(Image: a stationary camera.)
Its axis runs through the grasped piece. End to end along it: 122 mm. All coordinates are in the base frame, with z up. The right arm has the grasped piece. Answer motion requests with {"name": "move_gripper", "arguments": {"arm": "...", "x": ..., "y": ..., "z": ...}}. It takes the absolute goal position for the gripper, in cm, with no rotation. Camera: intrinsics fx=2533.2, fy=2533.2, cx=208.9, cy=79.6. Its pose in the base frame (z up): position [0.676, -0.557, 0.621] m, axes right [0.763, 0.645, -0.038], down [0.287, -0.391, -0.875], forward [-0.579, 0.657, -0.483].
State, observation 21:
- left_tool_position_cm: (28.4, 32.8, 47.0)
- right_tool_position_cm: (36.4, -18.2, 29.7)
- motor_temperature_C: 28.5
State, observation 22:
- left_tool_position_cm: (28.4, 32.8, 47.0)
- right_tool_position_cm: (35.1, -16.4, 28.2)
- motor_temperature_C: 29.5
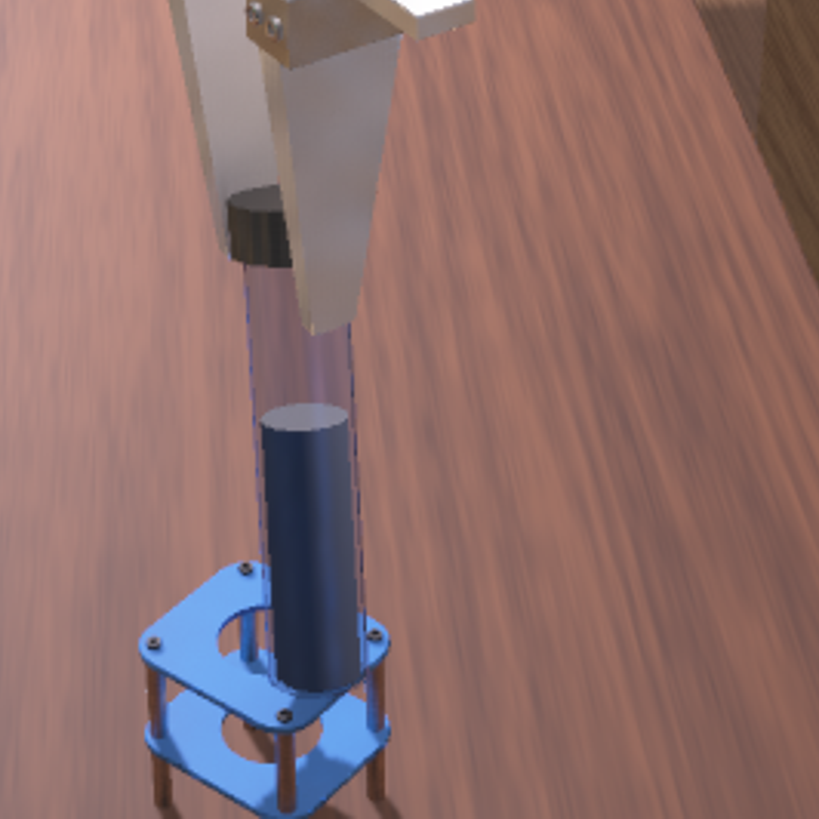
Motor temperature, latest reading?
29.5 C

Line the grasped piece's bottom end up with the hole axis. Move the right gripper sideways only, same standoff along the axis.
{"name": "move_gripper", "arguments": {"arm": "right", "x": 32.7, "y": -15.5, "z": 28.2}}

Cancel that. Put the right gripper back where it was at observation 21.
{"name": "move_gripper", "arguments": {"arm": "right", "x": 36.4, "y": -18.2, "z": 29.7}}
